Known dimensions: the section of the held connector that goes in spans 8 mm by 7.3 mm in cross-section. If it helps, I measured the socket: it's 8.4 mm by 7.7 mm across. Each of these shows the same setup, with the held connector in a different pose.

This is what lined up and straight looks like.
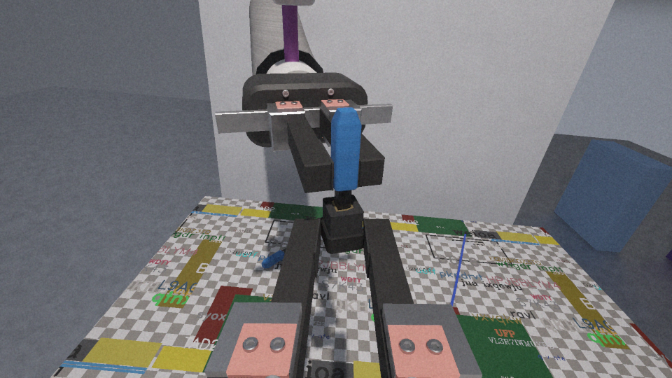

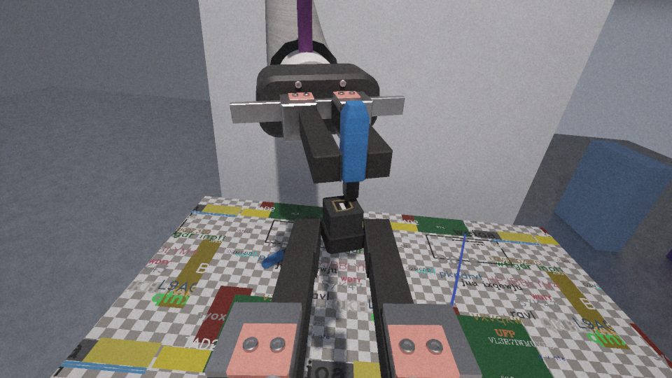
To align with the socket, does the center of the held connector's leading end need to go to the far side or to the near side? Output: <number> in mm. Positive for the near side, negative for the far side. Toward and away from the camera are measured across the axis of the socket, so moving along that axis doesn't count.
6.3

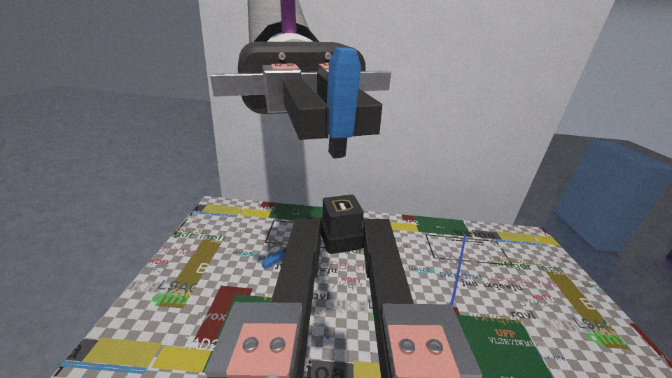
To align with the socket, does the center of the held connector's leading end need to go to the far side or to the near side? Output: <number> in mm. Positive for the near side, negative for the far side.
10.8

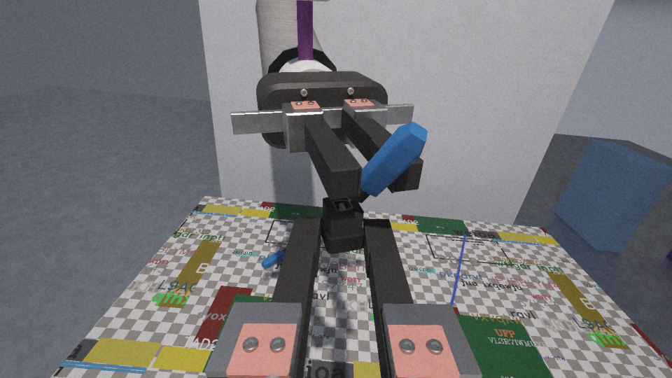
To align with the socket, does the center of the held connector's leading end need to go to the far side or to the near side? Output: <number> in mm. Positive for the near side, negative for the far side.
-2.7
